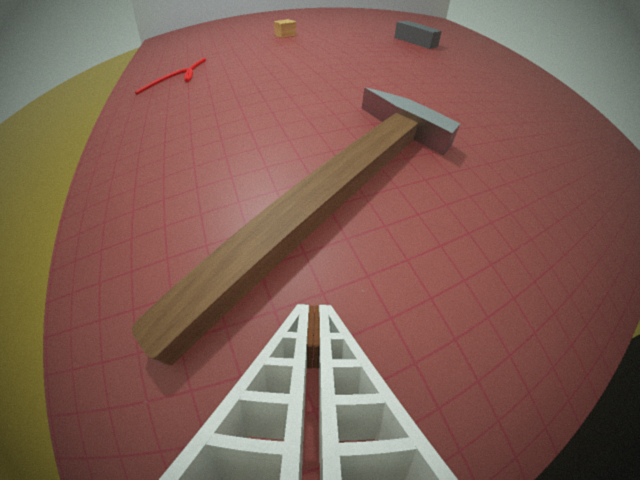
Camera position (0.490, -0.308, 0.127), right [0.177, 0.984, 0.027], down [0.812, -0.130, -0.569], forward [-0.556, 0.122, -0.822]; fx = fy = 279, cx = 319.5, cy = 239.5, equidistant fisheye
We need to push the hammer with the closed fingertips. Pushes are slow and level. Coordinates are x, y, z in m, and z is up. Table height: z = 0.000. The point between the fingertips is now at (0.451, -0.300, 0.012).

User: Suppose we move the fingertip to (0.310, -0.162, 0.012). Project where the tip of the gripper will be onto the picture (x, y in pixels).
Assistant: (444, 126)

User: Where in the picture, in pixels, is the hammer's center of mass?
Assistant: (404, 128)

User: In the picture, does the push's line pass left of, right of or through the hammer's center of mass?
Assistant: Right of it

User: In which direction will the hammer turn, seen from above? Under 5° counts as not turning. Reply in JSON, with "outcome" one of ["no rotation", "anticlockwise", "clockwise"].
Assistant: {"outcome": "anticlockwise"}

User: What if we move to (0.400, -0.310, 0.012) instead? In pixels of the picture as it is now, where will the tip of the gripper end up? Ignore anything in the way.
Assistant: (279, 227)

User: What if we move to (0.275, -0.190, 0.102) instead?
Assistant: (420, 12)

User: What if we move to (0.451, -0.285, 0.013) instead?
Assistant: (347, 309)
